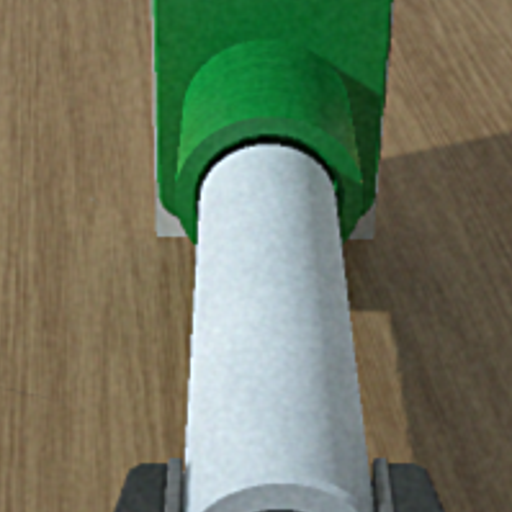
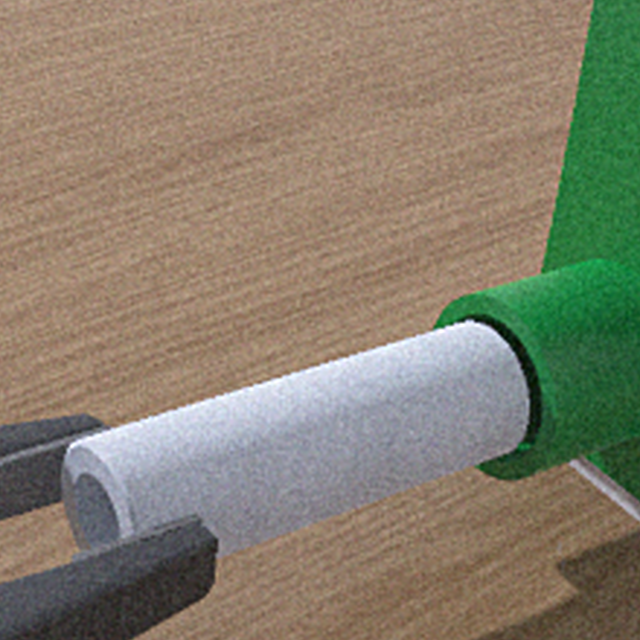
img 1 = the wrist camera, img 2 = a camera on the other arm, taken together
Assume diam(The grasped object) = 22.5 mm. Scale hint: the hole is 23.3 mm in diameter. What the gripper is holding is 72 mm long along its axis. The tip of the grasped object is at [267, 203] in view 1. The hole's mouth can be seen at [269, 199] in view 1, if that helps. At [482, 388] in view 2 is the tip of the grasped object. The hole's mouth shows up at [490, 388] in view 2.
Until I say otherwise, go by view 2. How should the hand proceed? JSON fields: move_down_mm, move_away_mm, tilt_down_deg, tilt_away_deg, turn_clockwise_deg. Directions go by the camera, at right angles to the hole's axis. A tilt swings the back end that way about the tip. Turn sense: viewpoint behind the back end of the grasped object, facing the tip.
{"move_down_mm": 0.3, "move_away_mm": -0.1, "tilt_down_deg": 0, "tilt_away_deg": 0, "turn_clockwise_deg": 0}
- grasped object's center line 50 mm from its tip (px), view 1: [274, 413]
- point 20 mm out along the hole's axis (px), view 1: [271, 269]
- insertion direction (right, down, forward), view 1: [0.00, -0.52, 0.86]
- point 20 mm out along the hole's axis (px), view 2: [395, 419]
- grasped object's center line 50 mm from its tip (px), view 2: [228, 473]
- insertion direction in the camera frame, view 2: [0.87, -0.29, 0.40]
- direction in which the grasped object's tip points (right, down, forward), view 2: [0.87, -0.29, 0.40]
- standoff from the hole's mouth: 1.6 mm
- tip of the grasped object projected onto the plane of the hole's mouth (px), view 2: [489, 386]
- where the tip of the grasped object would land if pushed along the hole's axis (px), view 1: [267, 198]
